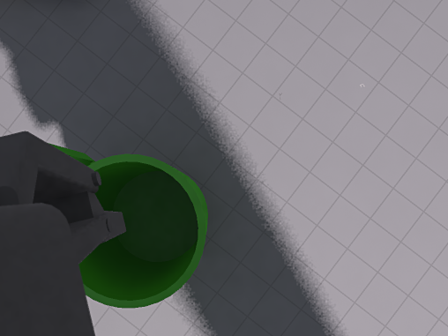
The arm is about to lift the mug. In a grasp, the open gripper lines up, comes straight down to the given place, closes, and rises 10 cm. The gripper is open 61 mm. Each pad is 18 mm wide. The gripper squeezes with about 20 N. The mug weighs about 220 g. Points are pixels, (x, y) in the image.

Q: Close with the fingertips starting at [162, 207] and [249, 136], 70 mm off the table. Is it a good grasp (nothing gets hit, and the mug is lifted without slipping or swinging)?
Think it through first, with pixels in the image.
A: Way in: clear.
The fingers overlap it by 34 mm from their tips.
Width at the pads: 7 mm
Once gripped, the pads press on it about 5° from head-on.
Weight: about 220 g
Center of mass: [139, 214], 35 mm horizontally from the middle of where it's gripped
The pads can hold that.
Answer: Yes.
